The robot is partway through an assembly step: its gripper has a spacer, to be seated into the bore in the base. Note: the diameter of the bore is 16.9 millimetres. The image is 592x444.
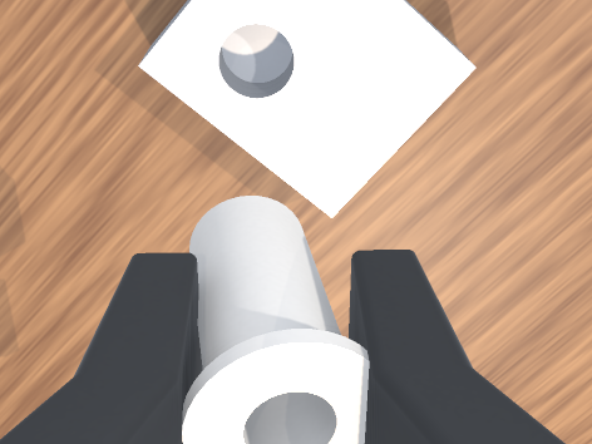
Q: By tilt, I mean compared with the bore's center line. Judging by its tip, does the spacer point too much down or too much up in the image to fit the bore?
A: up
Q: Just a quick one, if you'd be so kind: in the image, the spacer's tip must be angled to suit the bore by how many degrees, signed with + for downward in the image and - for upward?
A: +4.6°
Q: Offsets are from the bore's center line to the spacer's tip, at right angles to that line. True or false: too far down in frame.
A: True
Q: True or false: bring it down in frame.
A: False
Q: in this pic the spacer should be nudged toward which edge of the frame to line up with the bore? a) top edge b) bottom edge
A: a
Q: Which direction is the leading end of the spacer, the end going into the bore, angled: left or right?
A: left
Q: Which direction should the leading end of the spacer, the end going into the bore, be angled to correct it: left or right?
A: right
